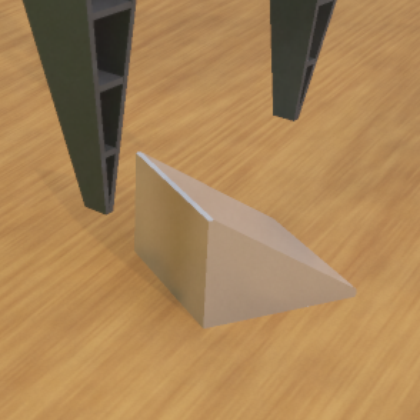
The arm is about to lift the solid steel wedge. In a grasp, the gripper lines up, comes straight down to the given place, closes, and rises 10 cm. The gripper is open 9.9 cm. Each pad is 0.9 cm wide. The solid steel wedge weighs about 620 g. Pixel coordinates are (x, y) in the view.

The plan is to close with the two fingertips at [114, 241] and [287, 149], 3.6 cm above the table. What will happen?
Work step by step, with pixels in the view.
Way in: clear.
The fingers overlap it by 0.4 cm from their tips.
They meet a corner or a slope.
That's too steep for friction to hold.
Answer: It slips out of the fingers as they lift.
